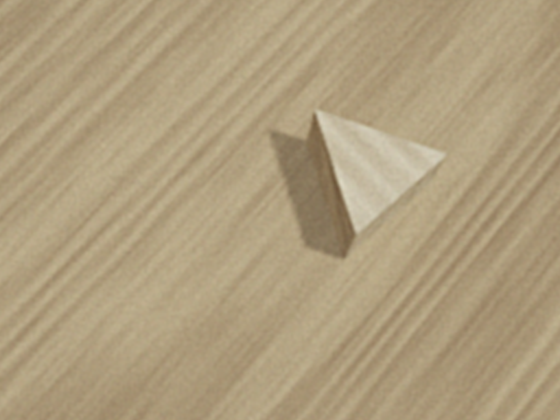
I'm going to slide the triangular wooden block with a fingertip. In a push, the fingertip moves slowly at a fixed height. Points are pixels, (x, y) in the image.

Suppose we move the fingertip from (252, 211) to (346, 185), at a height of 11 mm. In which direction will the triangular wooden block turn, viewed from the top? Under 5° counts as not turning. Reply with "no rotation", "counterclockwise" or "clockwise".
no rotation
